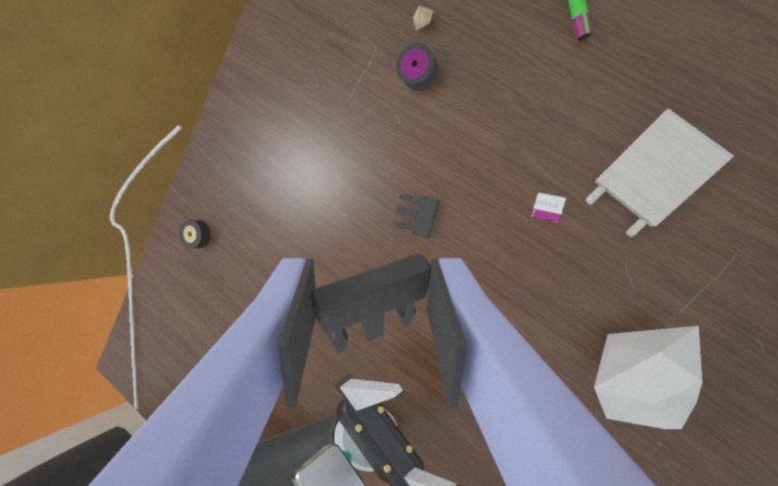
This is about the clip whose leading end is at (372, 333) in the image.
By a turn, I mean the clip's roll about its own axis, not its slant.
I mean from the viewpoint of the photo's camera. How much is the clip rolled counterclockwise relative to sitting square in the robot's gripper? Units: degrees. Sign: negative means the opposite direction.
22

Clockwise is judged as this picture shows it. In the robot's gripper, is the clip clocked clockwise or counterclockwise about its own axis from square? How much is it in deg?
22° counterclockwise

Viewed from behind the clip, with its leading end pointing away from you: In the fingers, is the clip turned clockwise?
no

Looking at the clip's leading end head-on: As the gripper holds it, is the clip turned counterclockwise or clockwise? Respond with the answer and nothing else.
clockwise

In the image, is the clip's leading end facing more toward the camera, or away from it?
away
